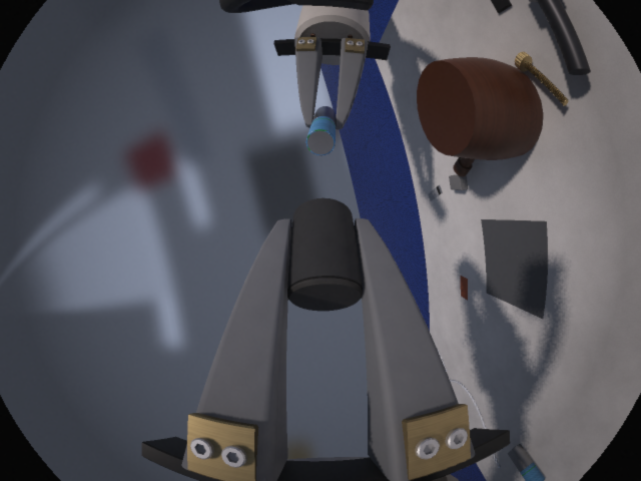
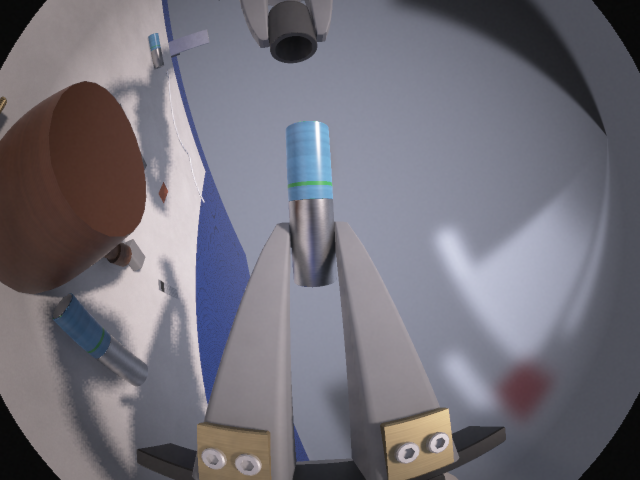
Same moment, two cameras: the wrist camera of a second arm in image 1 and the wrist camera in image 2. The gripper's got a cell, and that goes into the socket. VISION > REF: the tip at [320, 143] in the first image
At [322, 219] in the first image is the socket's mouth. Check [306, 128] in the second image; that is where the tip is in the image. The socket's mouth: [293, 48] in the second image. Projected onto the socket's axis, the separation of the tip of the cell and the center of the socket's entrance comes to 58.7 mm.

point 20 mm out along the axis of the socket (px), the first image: [321, 191]
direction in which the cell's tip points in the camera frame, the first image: [-0.07, 0.71, -0.70]
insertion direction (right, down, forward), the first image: [0.02, 0.77, -0.64]
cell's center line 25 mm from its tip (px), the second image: [309, 185]
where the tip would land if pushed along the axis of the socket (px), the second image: [293, 40]
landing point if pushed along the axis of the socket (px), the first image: [323, 207]

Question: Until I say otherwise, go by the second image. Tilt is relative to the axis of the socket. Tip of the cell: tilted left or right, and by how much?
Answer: Right by 5°

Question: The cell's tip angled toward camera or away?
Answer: toward

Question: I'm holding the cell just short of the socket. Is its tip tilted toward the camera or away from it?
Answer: Toward the camera.

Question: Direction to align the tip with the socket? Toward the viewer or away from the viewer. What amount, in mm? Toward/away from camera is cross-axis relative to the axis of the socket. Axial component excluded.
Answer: 7.4 mm away

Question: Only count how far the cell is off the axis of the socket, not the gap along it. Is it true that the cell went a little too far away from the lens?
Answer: No
